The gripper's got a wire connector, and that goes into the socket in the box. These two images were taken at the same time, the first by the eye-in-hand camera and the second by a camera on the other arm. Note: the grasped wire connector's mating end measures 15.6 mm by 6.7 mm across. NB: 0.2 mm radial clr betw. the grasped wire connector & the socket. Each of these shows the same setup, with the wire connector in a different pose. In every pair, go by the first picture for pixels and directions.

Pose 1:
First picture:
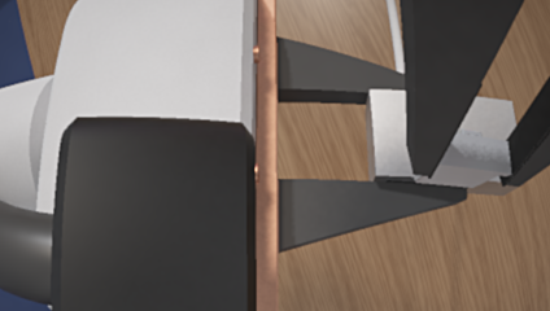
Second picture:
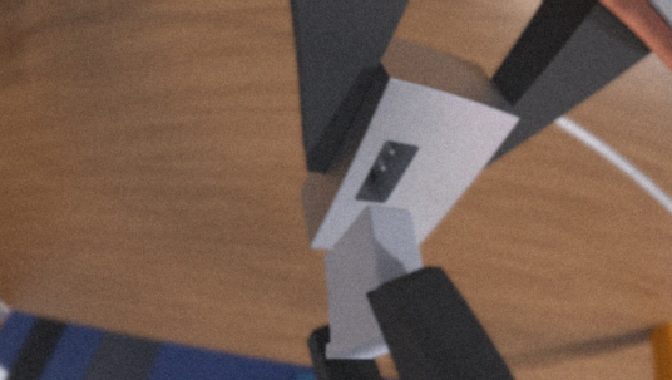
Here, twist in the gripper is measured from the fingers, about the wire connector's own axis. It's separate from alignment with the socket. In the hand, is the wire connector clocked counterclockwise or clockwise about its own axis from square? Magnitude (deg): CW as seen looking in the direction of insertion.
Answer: 0°

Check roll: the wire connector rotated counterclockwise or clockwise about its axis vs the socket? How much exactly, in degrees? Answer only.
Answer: 0°

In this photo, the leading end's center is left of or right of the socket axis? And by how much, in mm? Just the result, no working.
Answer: 5.4 mm left

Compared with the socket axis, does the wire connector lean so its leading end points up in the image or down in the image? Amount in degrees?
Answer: 1° up

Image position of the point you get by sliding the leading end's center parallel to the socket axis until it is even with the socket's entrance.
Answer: [426, 190]

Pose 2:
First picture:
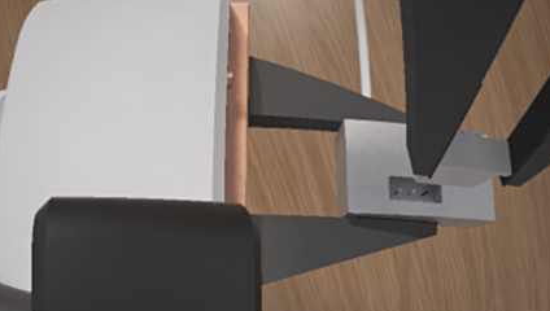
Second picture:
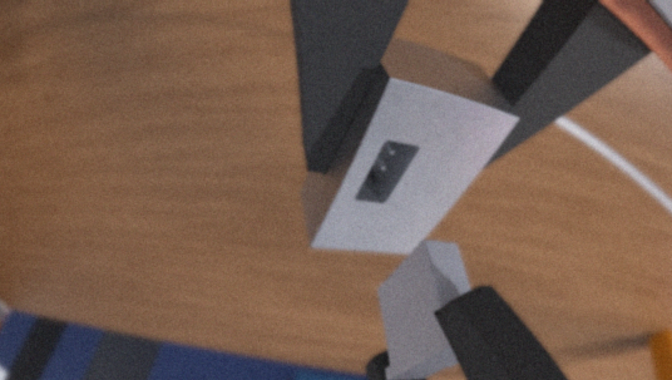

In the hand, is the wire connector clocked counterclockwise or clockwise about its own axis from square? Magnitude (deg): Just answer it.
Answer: 0°

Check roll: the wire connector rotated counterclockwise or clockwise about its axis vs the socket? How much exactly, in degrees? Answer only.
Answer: 0°

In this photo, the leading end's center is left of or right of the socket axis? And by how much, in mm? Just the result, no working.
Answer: 0.0 mm

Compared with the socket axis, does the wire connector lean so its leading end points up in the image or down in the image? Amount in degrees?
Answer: 0°

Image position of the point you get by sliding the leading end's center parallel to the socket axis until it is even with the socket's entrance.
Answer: [415, 189]
